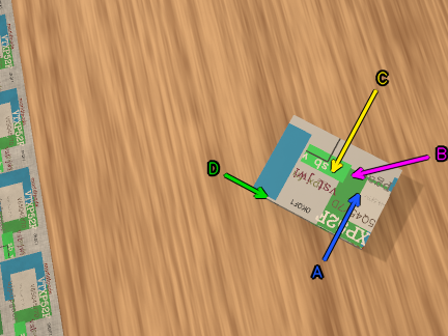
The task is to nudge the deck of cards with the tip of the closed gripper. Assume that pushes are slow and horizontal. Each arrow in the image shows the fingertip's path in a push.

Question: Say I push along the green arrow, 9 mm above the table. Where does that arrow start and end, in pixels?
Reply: From (225, 175) to (265, 196)

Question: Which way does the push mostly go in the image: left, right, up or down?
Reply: right

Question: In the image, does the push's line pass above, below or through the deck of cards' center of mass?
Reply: Below it

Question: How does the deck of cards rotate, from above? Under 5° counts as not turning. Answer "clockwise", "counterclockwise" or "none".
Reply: counterclockwise
